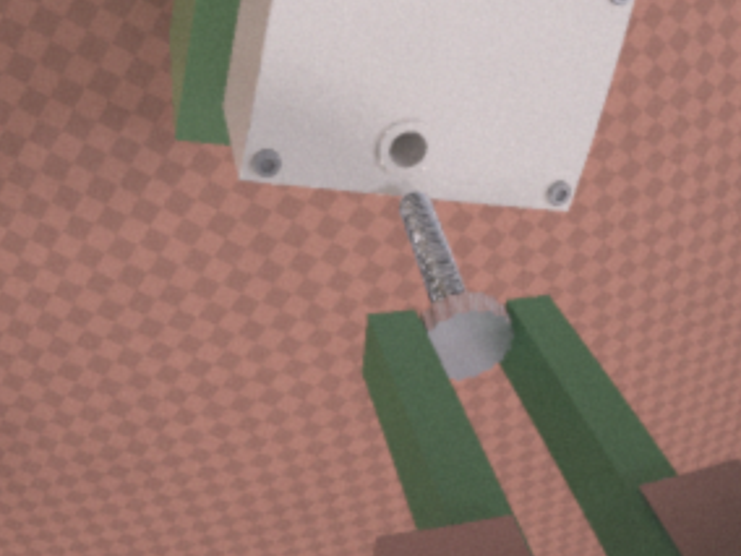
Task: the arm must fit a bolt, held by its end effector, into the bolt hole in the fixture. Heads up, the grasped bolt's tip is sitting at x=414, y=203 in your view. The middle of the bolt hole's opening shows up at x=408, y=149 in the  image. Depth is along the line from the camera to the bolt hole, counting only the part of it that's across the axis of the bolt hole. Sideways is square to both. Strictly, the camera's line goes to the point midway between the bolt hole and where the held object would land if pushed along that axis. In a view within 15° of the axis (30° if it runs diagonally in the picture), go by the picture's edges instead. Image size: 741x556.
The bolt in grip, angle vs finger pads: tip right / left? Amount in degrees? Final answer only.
4 degrees right

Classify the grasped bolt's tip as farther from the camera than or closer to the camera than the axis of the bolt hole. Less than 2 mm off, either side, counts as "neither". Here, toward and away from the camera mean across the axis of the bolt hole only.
farther

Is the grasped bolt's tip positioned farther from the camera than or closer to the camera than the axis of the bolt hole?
farther

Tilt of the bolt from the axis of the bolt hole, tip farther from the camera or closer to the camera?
closer

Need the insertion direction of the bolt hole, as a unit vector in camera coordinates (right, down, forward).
[-0.09, -0.39, 0.92]

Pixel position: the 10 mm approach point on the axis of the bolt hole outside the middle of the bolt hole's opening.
x=421, y=168

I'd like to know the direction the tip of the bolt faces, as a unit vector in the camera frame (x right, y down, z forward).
[-0.03, -0.49, 0.87]

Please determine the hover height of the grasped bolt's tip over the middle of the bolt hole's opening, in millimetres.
4.6

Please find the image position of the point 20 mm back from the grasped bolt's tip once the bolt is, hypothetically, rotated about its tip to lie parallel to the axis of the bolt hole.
x=440, y=247

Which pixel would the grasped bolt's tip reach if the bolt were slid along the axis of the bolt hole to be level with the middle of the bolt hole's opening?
x=408, y=194
